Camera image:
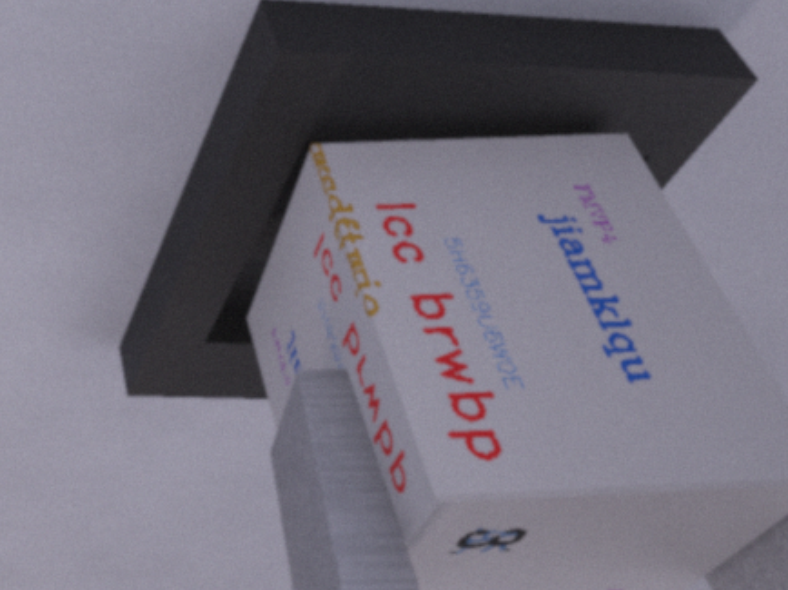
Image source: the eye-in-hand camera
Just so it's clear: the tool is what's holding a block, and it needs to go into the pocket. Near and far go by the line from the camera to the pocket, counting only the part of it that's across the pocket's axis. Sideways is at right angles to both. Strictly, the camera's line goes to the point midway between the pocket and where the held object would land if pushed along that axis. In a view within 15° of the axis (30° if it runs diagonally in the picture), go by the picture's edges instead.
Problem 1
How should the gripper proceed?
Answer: Turn the block 6 degrees clockwise, as seen from its tail end. Move the block 2.6 mm to the left and 6.6 mm further from the camera. Then guide it straight in.
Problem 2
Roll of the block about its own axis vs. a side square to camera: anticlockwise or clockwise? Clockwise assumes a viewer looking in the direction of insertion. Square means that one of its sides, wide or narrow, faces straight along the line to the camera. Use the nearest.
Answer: Clockwise
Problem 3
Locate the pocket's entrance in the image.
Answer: (407, 257)
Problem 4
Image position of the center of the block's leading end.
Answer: (418, 231)
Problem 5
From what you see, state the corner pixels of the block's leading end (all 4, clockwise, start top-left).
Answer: (313, 143), (619, 133), (504, 303), (250, 313)
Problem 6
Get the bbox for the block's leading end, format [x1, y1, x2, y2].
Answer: [250, 133, 619, 313]
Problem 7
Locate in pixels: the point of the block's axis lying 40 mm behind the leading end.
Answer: (540, 531)
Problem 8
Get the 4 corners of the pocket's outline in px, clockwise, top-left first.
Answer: (306, 138), (649, 156), (486, 350), (204, 342)
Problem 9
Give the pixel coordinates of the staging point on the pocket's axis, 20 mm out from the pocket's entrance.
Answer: (459, 387)
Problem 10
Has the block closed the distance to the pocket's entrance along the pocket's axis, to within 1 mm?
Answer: Yes
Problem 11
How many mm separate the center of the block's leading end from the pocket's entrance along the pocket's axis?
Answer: 0.9 mm
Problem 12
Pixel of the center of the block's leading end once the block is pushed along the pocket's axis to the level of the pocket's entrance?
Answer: (416, 226)
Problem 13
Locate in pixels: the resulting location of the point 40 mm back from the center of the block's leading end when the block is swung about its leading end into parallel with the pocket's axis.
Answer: (542, 526)
